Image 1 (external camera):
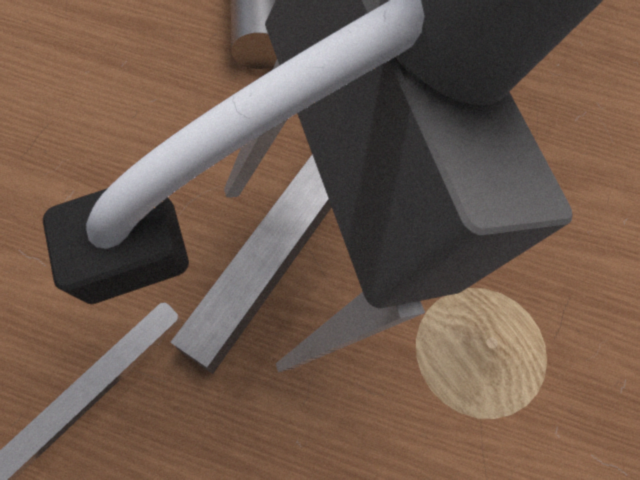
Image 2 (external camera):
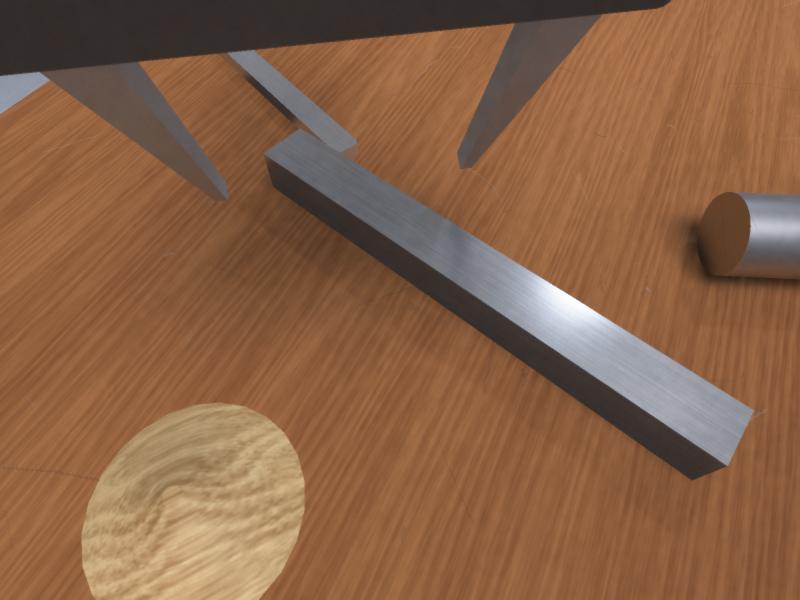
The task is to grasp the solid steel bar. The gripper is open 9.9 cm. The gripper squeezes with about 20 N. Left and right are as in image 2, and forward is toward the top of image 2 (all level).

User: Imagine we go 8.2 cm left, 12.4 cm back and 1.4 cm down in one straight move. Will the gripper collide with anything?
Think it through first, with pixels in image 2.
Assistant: Path of the gripper's tip: [345, 176] to [65, 492]
Height above the table: 3.8 cm to 2.3 cm
Nothing is in the way.
Answer: No.
